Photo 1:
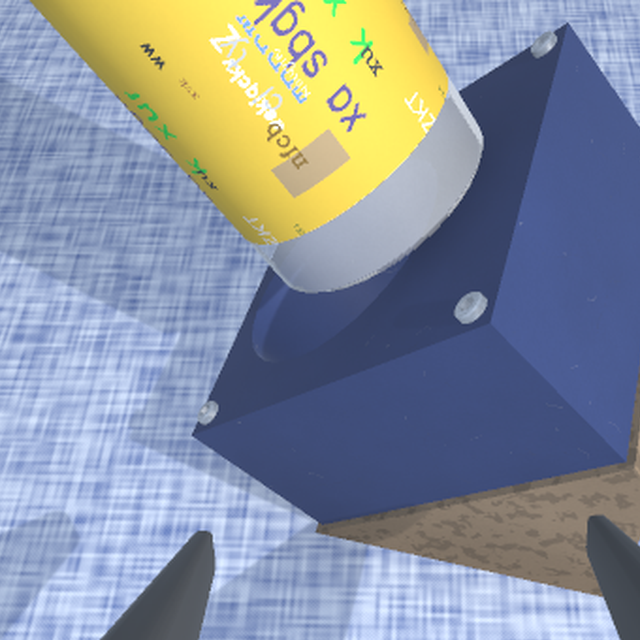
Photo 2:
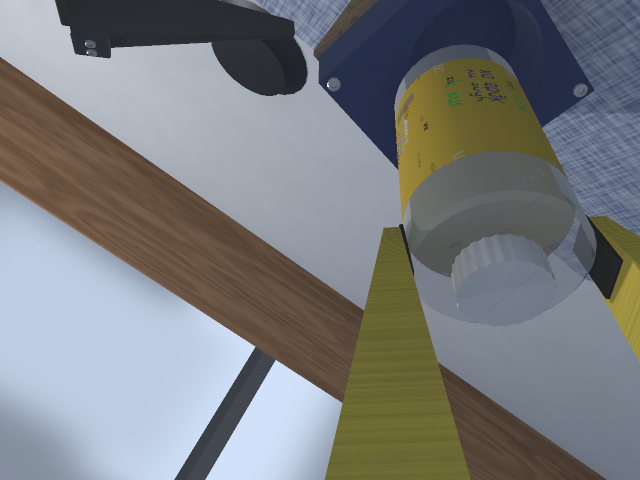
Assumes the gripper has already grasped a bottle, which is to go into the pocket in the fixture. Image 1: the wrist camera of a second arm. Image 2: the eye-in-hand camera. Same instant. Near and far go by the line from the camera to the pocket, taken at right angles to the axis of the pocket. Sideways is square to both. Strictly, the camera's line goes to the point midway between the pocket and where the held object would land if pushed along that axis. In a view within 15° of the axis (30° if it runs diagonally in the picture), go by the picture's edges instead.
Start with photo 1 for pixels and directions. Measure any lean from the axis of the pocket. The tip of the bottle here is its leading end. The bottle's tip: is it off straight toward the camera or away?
Away, by 4°.
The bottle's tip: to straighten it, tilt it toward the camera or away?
Toward, by 4°.
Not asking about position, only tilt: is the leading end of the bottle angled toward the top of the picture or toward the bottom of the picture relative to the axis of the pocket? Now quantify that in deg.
7° down
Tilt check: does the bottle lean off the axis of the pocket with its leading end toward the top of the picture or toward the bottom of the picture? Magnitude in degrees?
7° down
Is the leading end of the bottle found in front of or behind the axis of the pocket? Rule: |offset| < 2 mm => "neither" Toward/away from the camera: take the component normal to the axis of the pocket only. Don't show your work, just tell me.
in front
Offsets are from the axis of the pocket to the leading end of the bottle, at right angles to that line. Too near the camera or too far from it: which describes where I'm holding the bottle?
Too near the camera.
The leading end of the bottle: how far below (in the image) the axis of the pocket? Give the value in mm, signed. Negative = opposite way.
-16.6
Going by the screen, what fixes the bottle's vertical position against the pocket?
Bring it lower
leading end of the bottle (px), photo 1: (380, 207)
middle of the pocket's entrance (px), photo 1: (339, 258)
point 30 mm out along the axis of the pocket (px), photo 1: (254, 178)
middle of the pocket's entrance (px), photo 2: (475, 69)
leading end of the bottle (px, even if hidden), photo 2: (454, 103)
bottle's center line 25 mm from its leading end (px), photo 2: (461, 127)
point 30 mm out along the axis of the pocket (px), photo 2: (491, 89)
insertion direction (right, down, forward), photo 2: [0.00, -0.58, 0.82]
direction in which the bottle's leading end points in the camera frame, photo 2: [0.08, -0.66, 0.75]
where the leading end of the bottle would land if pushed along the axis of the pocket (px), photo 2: (453, 100)
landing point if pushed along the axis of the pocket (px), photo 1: (390, 217)
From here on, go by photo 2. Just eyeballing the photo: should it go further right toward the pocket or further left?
It should go further right.
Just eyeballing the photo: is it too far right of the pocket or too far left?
It's too far left.
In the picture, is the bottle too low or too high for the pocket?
It's too low in the picture.
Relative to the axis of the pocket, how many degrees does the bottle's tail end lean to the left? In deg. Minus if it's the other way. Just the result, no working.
4
